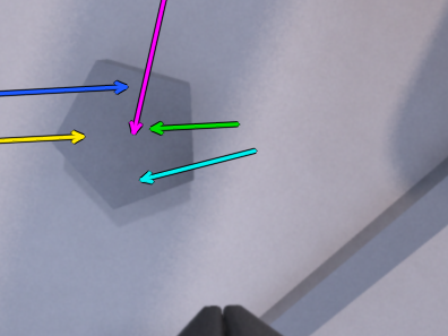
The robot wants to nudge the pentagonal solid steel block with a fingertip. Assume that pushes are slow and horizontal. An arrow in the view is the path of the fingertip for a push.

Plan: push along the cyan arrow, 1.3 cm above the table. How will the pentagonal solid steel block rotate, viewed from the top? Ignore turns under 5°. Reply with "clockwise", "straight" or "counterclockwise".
clockwise
